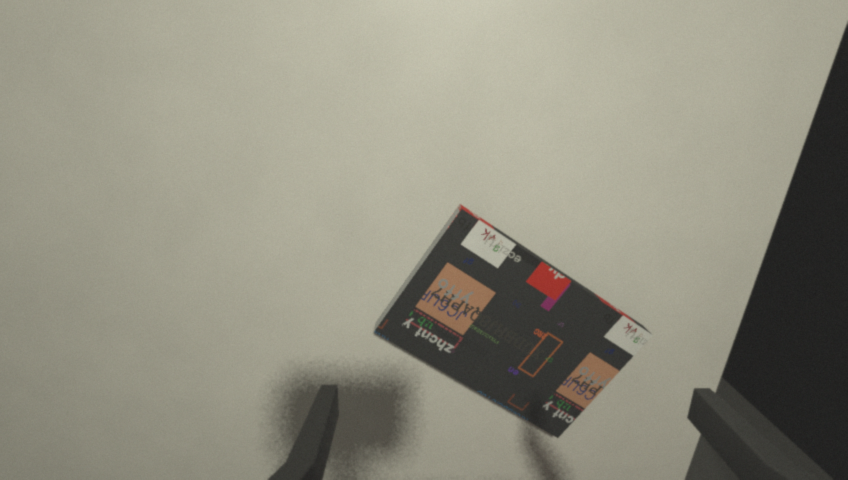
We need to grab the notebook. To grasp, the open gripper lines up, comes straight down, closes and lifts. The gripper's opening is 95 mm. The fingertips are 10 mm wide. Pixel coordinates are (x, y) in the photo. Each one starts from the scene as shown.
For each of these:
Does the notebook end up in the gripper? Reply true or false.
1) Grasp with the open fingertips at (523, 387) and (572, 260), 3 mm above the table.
false
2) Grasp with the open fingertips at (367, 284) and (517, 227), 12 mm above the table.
false
